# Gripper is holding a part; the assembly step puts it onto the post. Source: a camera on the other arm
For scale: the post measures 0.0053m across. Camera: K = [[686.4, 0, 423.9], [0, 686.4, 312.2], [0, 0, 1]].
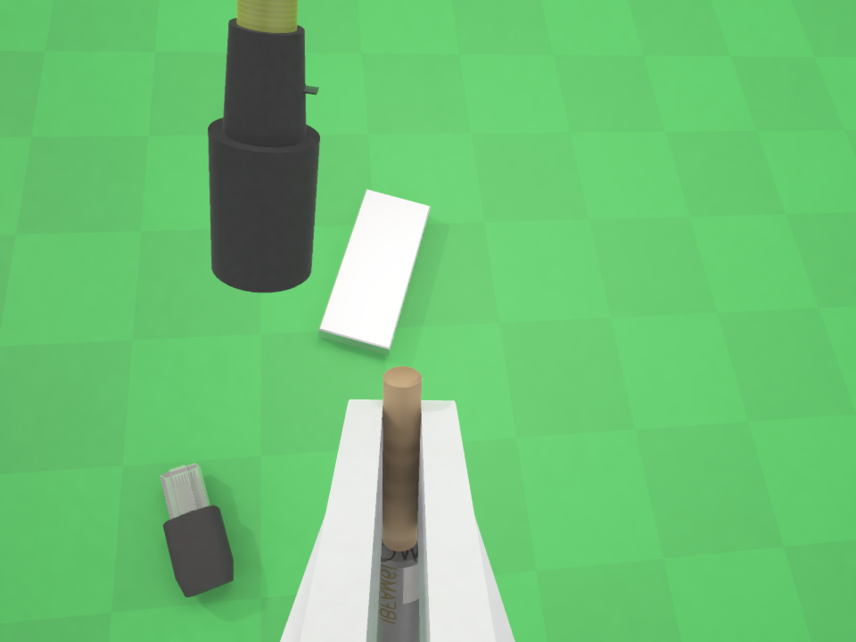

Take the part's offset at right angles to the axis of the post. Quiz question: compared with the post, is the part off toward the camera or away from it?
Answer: Away from it

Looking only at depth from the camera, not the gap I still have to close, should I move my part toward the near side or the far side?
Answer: Toward the near side.

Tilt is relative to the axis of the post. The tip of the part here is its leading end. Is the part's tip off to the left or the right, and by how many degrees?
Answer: The left, 6°

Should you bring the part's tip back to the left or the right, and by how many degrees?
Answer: The right, 6°

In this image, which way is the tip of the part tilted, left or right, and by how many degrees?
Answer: Left, 6 degrees

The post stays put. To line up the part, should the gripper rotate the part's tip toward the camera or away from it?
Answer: Rotate the tip 8° toward the camera.

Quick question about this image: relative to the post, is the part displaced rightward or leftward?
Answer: It's displaced leftward.

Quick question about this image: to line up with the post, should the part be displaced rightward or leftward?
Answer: It should be displaced rightward.
